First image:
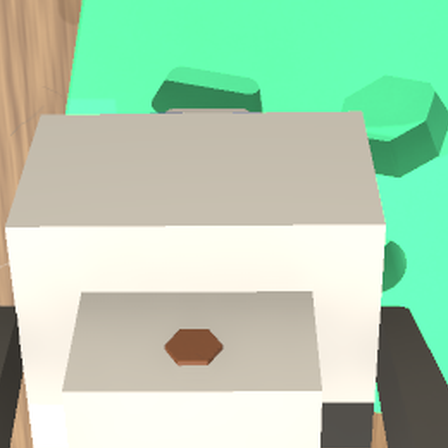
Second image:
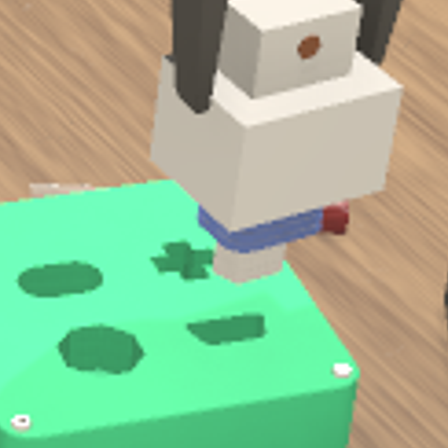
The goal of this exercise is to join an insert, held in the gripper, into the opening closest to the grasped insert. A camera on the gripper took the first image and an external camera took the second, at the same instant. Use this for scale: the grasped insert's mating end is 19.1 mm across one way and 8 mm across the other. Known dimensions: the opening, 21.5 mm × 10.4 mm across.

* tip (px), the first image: (207, 128)
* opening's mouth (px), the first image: (211, 96)
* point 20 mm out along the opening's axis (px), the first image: (212, 149)
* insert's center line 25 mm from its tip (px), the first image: (204, 207)
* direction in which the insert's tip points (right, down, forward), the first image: [0.03, -0.50, 0.87]
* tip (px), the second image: (250, 270)
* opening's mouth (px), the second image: (229, 329)
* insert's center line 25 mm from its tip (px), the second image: (264, 186)
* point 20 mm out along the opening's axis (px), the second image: (237, 265)
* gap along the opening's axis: 21.2 mm
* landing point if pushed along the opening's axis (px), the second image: (241, 338)
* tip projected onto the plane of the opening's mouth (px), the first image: (206, 74)
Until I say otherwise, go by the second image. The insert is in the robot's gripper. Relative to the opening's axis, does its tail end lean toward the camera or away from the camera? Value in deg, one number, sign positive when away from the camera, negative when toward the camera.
1
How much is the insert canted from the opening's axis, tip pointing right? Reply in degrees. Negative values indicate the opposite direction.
-1
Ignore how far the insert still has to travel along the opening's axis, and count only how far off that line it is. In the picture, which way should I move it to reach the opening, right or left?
left
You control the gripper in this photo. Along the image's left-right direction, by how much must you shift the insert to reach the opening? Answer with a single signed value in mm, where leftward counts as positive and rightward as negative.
+3.4 mm
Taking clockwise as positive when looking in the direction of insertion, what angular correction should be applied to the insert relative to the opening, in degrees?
12°
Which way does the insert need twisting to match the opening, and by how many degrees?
Clockwise, 12°
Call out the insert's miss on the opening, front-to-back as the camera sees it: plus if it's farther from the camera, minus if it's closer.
-3.2 mm
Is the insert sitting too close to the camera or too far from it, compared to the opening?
Too close
